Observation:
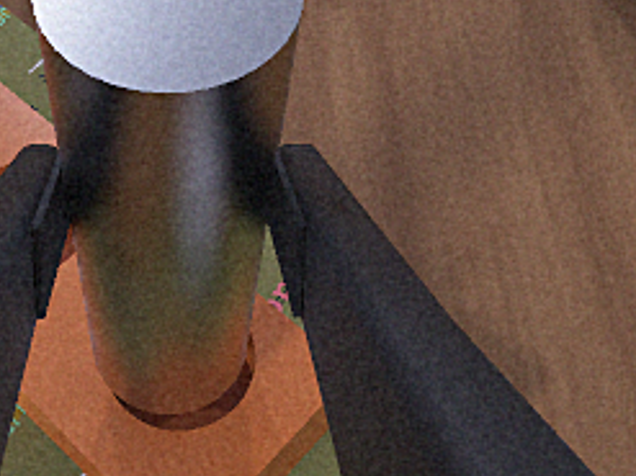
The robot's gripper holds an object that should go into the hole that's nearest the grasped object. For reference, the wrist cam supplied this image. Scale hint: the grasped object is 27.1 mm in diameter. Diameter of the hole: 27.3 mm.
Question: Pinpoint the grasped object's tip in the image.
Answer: [169, 339]
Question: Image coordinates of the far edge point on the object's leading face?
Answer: [158, 271]
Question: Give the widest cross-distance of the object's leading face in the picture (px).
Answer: 155
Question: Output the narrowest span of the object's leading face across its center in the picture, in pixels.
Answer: 143
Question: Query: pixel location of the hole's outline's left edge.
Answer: [105, 369]
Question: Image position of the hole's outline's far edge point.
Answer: [169, 290]
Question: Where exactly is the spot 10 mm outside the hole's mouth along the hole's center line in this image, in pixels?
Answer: [176, 334]
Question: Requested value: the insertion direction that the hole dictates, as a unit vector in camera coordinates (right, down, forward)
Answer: [0.07, 0.54, 0.84]
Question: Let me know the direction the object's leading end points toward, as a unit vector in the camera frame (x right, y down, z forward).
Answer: [0.00, 0.54, 0.84]
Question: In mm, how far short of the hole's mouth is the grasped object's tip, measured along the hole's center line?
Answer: 7.5 mm
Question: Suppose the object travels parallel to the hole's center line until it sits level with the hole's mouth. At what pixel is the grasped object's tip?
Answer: [172, 356]
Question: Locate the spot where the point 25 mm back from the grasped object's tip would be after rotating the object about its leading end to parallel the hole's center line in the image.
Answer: [158, 273]
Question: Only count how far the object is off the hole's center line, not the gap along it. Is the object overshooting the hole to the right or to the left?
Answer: left
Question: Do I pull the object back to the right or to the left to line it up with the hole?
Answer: right
